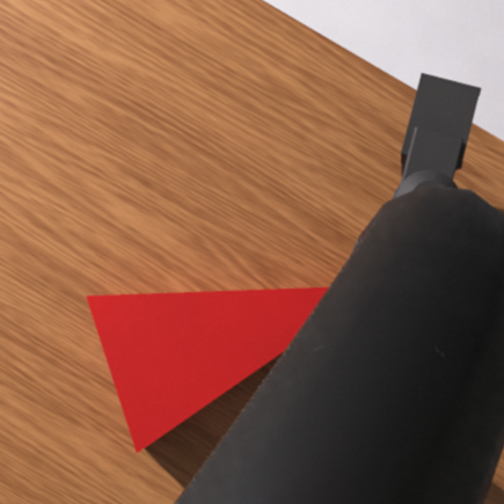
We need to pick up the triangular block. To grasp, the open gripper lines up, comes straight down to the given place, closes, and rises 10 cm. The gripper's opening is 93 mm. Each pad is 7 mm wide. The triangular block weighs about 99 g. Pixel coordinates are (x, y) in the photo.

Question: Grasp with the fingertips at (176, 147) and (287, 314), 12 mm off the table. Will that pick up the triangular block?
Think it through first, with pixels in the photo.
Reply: Way in: a finger hits the triangular block at (282, 318).
Answer: No
